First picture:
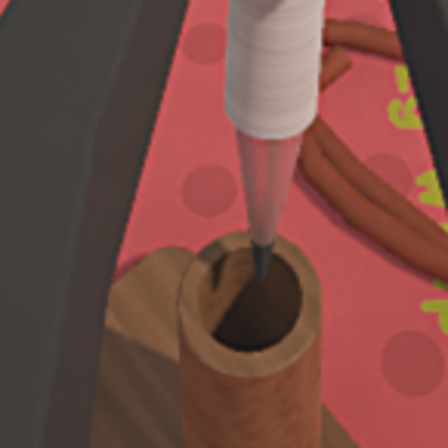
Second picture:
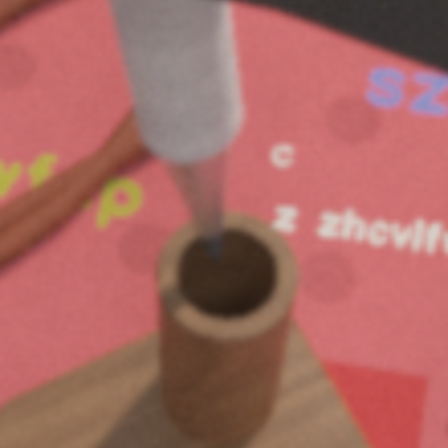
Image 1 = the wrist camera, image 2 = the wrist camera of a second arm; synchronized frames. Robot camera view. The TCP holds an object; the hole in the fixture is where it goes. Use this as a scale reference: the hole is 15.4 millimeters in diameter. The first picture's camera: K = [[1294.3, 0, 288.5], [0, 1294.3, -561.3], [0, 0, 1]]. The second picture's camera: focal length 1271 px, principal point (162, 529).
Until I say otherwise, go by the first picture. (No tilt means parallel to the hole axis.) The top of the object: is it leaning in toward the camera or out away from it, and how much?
Out away from the camera, 8 degrees

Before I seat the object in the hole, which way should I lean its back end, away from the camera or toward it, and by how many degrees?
Toward the camera, by 8 degrees.

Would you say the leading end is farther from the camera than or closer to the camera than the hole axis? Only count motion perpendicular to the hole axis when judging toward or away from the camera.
farther

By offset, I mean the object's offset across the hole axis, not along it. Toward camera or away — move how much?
2.2 mm toward the camera.

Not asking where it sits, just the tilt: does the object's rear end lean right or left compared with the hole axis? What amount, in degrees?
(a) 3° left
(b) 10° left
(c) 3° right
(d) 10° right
c

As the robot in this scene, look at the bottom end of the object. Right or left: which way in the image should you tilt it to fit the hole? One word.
right

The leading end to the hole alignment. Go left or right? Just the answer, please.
left

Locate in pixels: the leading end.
(260, 276)

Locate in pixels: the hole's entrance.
(250, 297)

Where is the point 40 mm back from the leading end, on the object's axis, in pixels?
(273, 49)

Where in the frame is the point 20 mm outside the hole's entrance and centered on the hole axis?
(248, 205)

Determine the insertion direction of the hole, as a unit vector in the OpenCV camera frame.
[0.00, 0.91, 0.41]

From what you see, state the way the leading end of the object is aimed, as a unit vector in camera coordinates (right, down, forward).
[-0.05, 0.96, 0.27]

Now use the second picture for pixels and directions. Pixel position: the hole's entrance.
(227, 273)

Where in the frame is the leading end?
(215, 256)

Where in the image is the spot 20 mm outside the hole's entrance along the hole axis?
(232, 202)

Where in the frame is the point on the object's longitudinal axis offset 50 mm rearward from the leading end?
(169, 6)

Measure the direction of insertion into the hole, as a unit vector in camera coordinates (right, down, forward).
[0.02, 0.28, 0.96]

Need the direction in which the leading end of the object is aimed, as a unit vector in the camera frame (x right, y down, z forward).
[0.14, 0.35, 0.92]

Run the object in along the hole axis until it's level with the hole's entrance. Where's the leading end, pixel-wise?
(215, 261)

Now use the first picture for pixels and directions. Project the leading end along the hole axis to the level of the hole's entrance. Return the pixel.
(260, 282)
